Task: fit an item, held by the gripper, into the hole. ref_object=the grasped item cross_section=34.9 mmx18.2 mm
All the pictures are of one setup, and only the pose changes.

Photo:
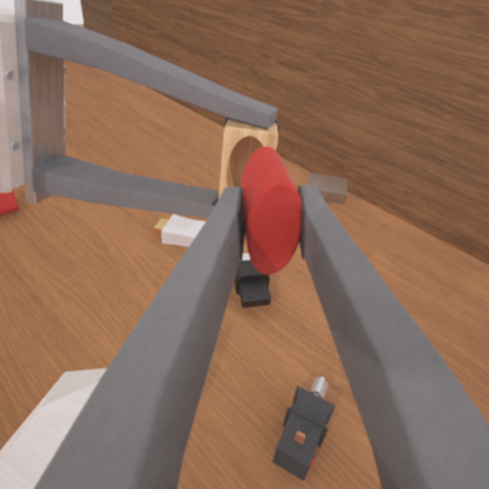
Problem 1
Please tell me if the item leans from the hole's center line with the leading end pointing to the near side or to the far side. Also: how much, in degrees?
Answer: far side, 1°
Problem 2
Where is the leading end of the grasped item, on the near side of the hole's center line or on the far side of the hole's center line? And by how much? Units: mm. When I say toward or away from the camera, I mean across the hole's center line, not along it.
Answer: far side, 0.1 mm
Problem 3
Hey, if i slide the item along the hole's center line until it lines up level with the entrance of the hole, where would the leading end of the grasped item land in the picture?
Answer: (262, 174)

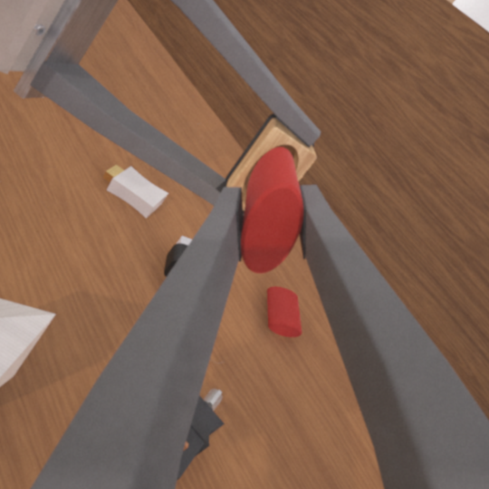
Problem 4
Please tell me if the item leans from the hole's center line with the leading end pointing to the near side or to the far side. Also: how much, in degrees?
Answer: 0°
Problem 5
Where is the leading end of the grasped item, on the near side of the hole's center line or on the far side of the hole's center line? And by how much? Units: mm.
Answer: 0.0 mm
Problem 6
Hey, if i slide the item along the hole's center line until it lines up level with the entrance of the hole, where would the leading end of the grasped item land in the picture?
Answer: (269, 177)

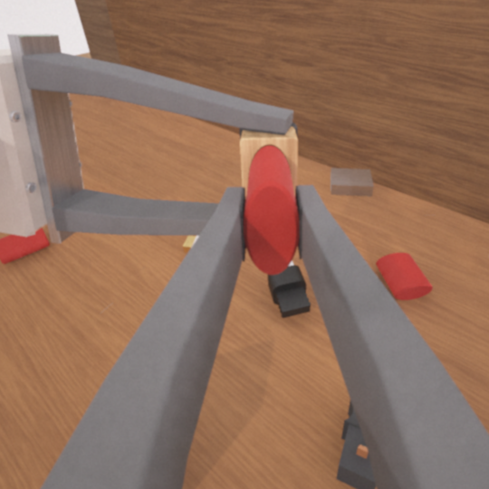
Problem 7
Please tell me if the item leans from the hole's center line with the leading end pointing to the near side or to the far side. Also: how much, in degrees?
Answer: 0°
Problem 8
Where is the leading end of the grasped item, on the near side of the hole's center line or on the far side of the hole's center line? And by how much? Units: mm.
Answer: 0.0 mm
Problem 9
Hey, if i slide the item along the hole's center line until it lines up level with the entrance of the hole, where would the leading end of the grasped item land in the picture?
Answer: (270, 184)

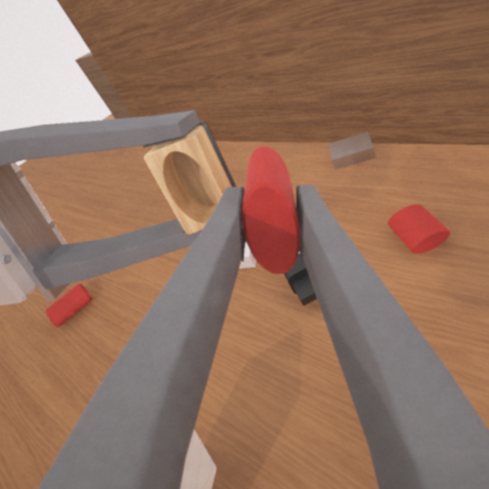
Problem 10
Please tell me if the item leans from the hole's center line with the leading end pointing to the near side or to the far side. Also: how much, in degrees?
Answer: 0°
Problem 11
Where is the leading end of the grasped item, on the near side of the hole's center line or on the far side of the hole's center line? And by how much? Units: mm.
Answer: near side, 10.4 mm
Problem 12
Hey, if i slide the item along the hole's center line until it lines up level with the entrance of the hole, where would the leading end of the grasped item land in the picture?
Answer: (269, 183)

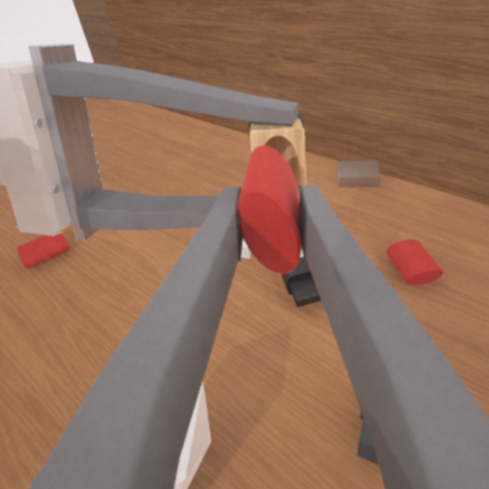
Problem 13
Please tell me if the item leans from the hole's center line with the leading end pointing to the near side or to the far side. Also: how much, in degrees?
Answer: near side, 3°
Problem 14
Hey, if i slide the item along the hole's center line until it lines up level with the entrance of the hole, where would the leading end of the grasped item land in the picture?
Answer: (273, 173)

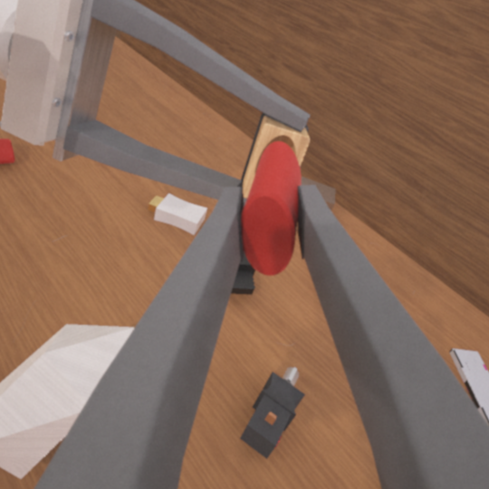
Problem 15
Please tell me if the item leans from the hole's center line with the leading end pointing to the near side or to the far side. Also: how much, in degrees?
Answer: near side, 6°
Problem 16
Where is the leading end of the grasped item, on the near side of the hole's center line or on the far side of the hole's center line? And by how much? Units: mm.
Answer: near side, 5.6 mm
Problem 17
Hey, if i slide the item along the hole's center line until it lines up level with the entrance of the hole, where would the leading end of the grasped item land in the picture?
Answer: (277, 157)

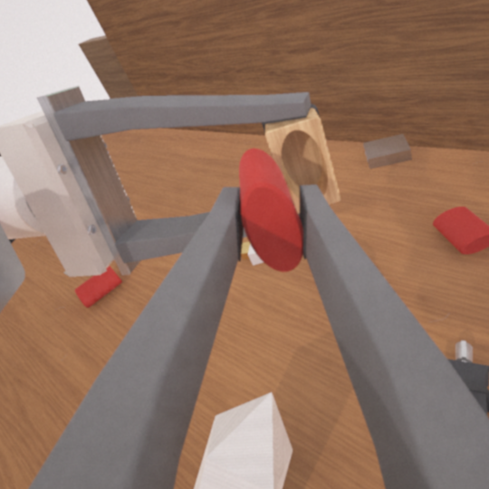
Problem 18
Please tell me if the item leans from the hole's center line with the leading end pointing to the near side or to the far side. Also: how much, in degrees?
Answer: 0°
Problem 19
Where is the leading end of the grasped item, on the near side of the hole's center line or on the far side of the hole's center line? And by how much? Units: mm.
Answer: far side, 3.7 mm
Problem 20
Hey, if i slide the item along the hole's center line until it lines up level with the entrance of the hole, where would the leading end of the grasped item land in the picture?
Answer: (264, 182)

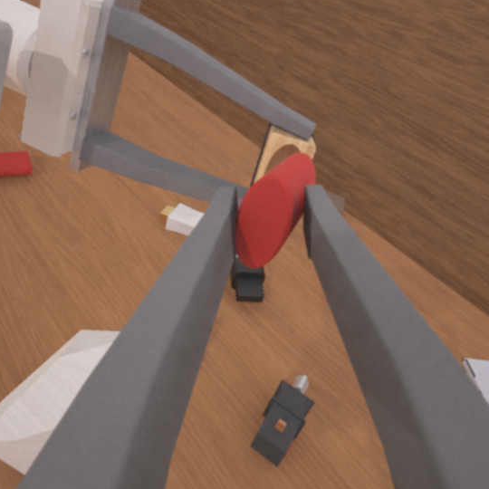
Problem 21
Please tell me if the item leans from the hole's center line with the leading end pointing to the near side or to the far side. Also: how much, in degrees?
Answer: far side, 7°
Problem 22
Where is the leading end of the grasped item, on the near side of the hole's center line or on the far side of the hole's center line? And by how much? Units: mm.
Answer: near side, 4.7 mm
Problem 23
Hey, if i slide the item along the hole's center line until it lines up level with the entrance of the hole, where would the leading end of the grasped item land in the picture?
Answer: (289, 166)
